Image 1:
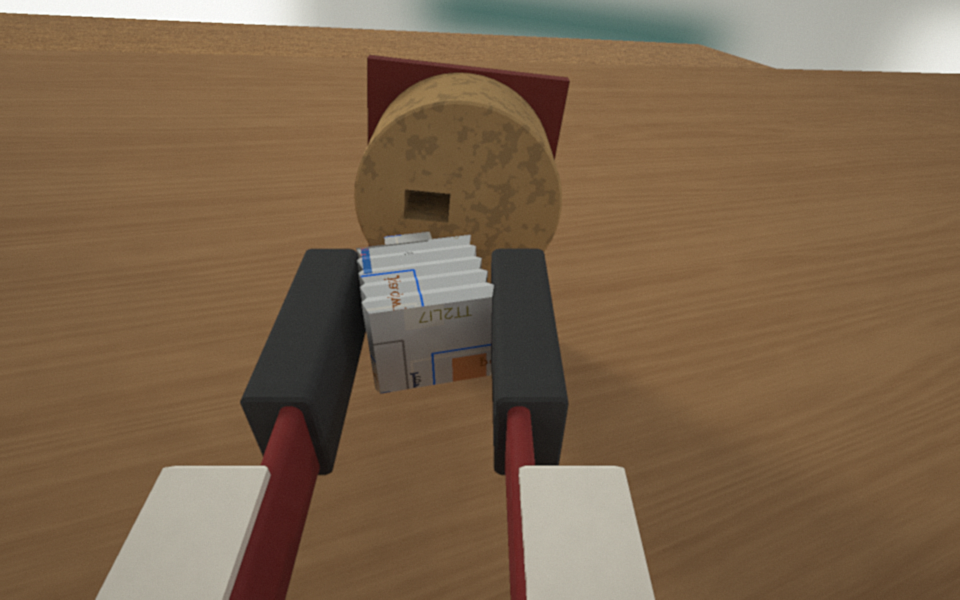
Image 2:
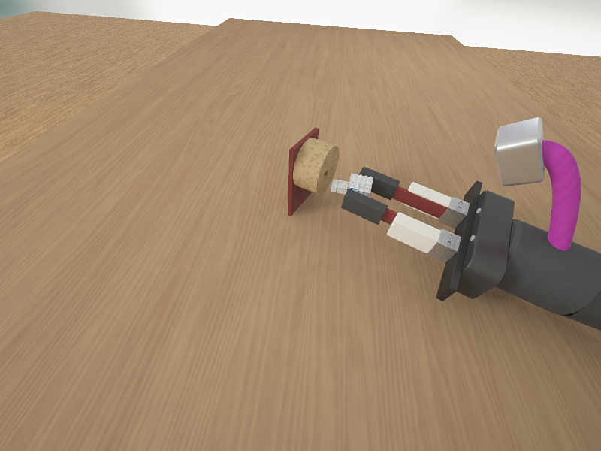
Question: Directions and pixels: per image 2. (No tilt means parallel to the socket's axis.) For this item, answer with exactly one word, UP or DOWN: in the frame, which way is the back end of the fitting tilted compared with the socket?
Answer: UP
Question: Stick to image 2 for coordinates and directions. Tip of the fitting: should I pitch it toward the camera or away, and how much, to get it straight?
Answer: Away, 9.9°
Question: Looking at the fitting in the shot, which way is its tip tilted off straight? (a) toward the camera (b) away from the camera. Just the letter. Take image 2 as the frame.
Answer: a
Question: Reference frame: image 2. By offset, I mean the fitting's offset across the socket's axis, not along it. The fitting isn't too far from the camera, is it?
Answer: Yes, it is.
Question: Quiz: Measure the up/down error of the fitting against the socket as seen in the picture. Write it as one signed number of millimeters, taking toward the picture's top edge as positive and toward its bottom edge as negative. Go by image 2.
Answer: -7 mm
